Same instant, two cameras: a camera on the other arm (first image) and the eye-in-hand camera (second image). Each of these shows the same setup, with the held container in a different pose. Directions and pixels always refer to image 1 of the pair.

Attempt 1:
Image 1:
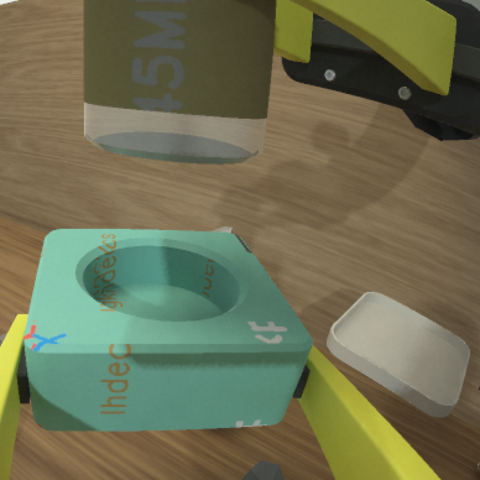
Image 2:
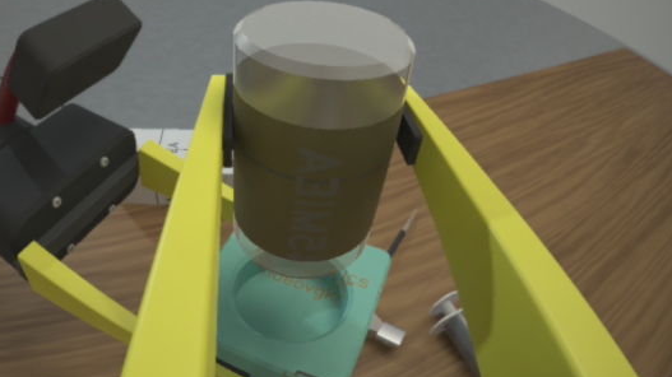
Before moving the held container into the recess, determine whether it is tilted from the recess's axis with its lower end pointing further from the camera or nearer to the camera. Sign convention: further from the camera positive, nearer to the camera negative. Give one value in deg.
0
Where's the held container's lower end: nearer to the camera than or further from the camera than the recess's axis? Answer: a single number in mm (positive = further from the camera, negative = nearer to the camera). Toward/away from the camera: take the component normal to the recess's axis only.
0.0

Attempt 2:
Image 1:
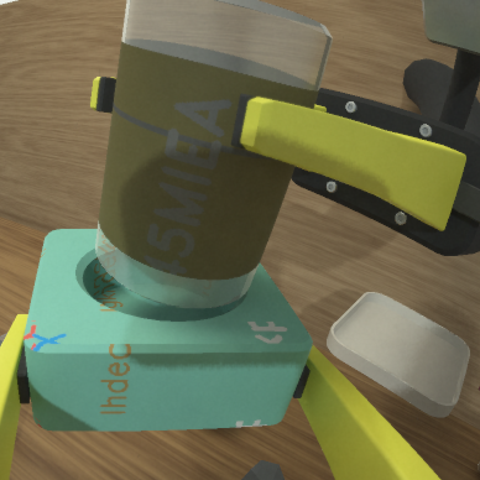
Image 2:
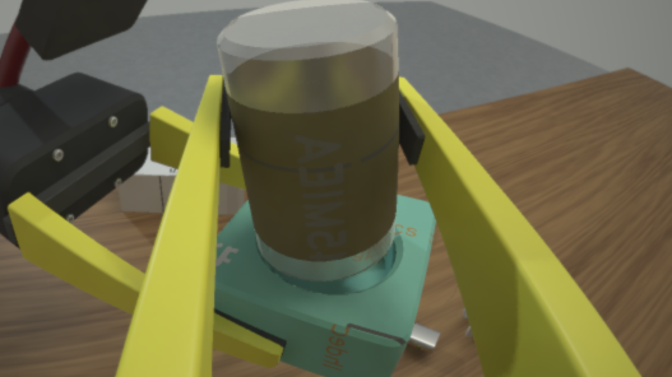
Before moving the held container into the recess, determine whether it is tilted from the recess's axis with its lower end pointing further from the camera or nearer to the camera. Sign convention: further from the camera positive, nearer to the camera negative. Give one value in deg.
7
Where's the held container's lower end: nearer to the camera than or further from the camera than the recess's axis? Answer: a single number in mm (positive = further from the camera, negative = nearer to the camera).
-0.7

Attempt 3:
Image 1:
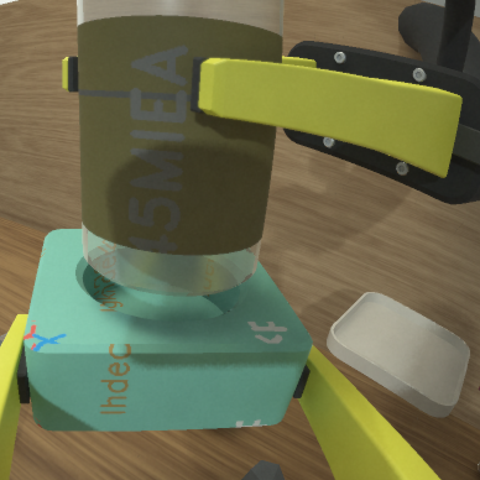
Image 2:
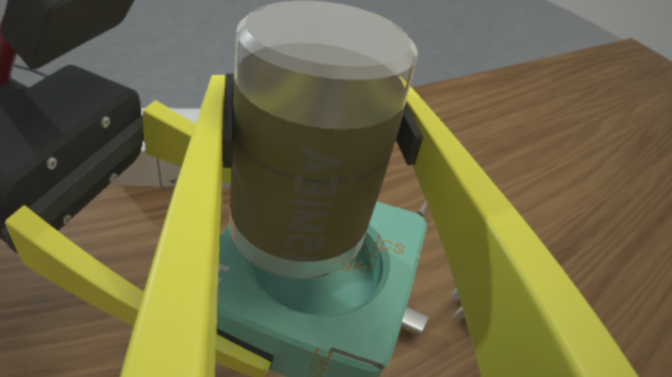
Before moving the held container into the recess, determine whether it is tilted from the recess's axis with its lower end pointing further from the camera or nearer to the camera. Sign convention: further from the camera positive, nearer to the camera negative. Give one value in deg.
-1
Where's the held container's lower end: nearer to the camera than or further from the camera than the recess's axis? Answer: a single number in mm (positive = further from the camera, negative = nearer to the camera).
-9.2

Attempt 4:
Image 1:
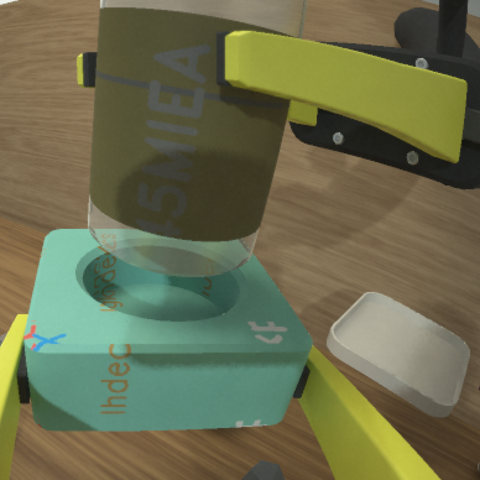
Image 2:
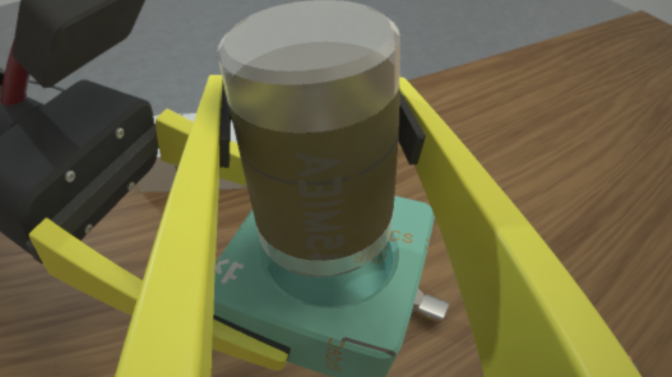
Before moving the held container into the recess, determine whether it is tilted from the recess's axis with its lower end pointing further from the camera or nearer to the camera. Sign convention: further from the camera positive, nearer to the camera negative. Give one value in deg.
4
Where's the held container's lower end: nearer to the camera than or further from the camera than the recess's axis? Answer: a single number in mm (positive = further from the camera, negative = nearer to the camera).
-2.1

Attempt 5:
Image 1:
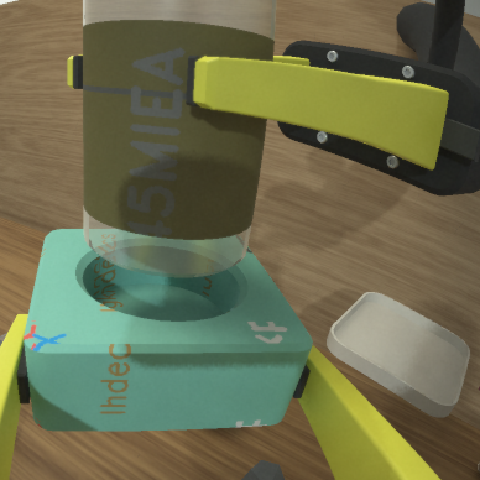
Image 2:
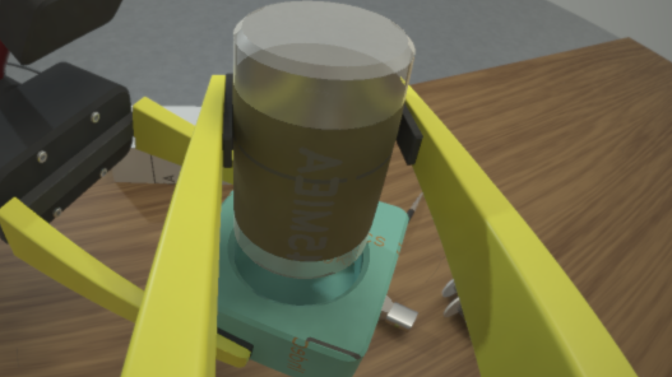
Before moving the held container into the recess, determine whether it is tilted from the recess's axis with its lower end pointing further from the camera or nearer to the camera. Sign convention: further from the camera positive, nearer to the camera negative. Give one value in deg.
0
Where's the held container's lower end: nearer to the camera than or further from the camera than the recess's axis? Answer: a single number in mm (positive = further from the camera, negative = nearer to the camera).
-0.6
